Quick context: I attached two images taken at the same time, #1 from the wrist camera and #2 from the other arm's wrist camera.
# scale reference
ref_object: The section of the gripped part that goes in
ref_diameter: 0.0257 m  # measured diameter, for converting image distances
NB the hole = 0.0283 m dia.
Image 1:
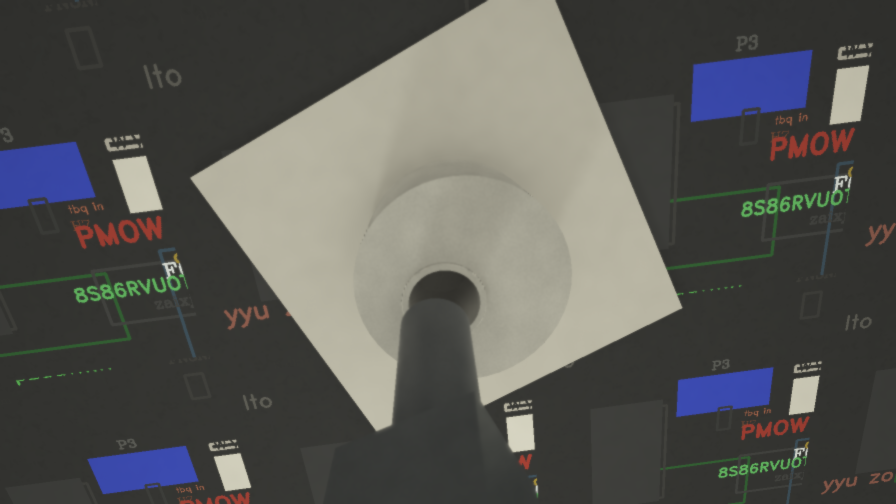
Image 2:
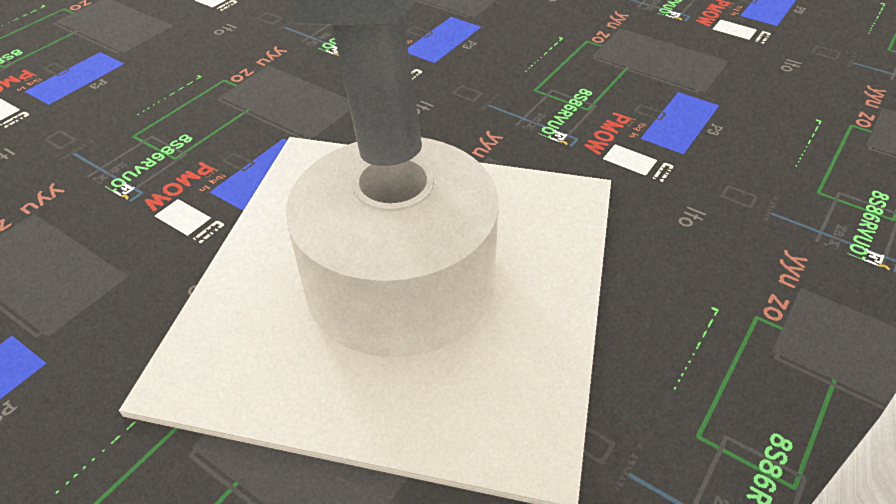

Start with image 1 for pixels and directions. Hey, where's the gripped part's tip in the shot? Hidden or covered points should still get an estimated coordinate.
(435, 328)

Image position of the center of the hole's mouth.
(444, 304)

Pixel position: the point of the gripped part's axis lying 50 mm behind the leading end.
(438, 435)

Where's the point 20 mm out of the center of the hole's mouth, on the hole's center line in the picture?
(447, 327)

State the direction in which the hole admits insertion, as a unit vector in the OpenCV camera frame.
[-0.05, -0.31, 0.95]

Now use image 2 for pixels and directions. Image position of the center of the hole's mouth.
(393, 180)

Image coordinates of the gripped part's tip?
(390, 148)

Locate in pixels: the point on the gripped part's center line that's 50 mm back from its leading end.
(369, 30)

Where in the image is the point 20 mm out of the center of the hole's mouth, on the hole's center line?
(389, 141)

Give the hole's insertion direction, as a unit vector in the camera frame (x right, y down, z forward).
[0.01, 0.69, 0.73]

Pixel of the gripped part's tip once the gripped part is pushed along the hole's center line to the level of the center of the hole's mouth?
(392, 171)

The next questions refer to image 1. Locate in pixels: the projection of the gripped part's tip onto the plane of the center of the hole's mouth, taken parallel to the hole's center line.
(434, 313)

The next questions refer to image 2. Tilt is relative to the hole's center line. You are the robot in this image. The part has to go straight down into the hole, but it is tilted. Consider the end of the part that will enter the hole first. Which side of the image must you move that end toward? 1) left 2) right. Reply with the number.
1

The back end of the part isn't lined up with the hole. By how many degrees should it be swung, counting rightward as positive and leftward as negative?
+4°

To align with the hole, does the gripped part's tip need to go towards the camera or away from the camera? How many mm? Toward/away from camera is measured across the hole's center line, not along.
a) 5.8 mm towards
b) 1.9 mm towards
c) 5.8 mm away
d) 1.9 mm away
a

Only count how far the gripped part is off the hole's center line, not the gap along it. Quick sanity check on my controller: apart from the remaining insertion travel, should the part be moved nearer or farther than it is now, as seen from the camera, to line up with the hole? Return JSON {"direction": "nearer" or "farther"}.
{"direction": "nearer"}

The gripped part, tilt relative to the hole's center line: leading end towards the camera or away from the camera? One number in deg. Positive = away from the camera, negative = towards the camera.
-6

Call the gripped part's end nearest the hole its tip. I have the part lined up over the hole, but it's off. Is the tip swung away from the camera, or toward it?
Toward the camera.
